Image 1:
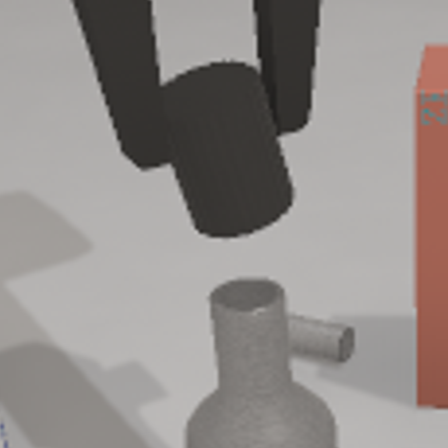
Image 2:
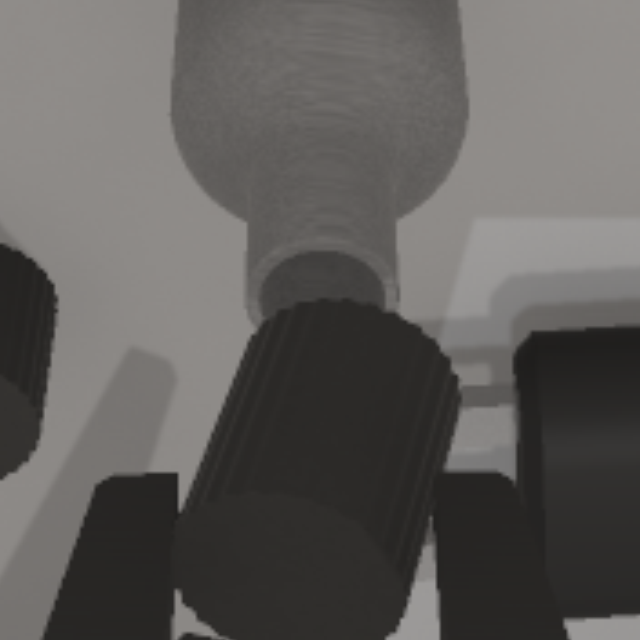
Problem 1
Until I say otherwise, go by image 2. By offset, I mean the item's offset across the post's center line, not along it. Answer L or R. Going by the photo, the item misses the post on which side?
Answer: R
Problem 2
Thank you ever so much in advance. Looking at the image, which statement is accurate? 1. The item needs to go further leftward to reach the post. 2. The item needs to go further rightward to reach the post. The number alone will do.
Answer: 1
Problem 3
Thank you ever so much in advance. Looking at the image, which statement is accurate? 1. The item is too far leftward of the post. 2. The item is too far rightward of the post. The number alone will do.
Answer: 2
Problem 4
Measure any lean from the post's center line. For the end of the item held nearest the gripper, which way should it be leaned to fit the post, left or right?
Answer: right
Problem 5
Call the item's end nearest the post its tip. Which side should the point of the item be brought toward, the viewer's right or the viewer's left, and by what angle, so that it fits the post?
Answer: The viewer's left, 13.6°
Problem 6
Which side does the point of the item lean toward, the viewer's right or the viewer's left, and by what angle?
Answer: The viewer's right, 13.6°
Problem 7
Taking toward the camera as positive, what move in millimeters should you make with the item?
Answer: -3 mm
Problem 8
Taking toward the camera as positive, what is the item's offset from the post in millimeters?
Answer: 3 mm
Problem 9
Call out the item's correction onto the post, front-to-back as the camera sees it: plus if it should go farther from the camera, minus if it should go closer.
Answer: +3 mm
